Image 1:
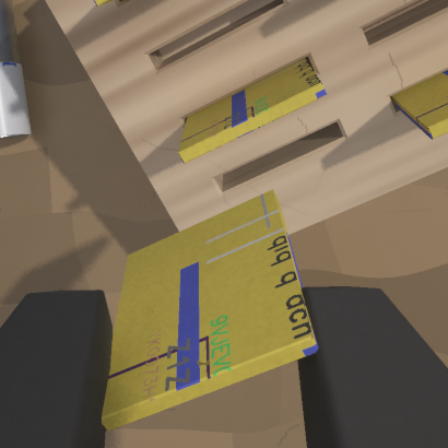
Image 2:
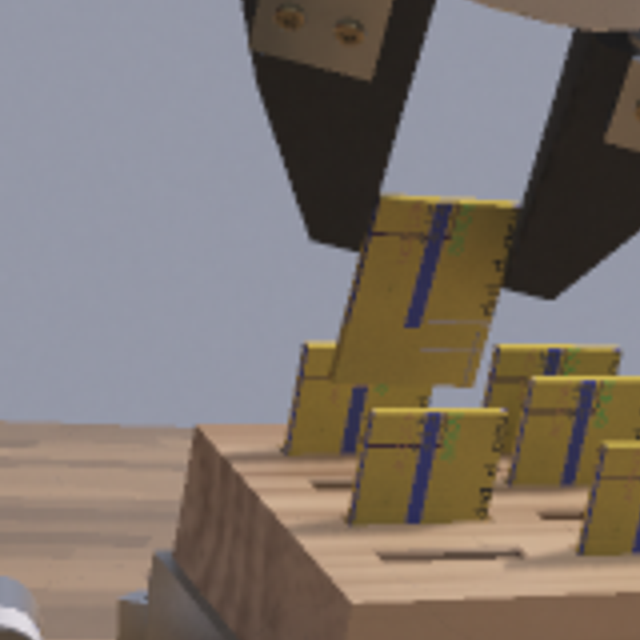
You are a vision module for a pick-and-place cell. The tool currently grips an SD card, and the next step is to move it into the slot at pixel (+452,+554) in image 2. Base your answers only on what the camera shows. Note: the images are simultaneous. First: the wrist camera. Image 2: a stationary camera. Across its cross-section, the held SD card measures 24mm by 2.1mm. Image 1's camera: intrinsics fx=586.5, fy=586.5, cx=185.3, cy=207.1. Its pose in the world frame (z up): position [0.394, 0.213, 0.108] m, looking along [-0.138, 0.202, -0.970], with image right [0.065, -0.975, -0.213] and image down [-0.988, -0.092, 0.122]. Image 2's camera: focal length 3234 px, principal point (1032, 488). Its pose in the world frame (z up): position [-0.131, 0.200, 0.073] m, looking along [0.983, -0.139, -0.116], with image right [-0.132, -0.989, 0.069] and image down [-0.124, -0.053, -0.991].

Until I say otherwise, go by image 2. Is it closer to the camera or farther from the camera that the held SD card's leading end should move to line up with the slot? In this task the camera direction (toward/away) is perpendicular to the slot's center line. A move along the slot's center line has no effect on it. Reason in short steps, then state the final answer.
Image 2: leading end at (401, 383), slot at (452, 554)
Image 1: leading end at (201, 228), slot at (277, 159)
Let g be the gap along the axis, d the offset away from image 2's camera, and s the offset to the right in image 2
s ≈ -13.0 mm
In image 2 it looks 24.5 mm out along the axis: 0.91 g + 0.41 d + 0.01 s = 24.5
In image 1 it looks 7.4 mm out along the axis: 0.33 g - 0.91 d + 0.27 s = 7.4
Solving: g = 27.9 mm, d = -1.9 mm
Answer: farther

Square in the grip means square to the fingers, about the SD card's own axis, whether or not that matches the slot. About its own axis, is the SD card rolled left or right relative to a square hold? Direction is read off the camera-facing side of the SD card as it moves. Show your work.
Across its leading end, its midline runs from (330, 381) to (470, 384)
Square in the fingers, that would run from (324, 365) to (477, 401)
So it's rolled about 26° right
Answer: right

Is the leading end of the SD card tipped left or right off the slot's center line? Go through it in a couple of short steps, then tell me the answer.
Leading end at (401, 383)
30 mm back along its center line: (447, 211)
If it were straight, that would be at (437, 203)
The difference has a component of 11.9 px right
At about 6.7 px/mm, that's 11.9 / 6.7 = 1.8 mm
Its tail end leans asin(1.8 / 30) = 3° that way, so its leading end points left
Answer: left

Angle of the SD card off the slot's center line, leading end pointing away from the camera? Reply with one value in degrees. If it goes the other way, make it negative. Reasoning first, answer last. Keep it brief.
Leading end at (401, 383)
30 mm back along its center line: (447, 211)
If it were straight, that would be at (437, 203)
The difference has a component of 4.8 px closer to the camera
At about 2.06 px/mm, that's 4.8 / 2.06 = 2.3 mm
Its tail end leans asin(2.3 / 30) = 4° that way, so its leading end points farther from the camera
Answer: 4
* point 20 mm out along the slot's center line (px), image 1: (286, 199)
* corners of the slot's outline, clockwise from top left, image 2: (376, 551), (517, 547), (526, 556), (384, 560)
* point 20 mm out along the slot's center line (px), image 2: (475, 440)
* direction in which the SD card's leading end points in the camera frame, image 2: [-0.31, 0.86, 0.41]
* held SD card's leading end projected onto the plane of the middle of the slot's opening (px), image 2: (369, 543)
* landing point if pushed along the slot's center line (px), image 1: (208, 166)
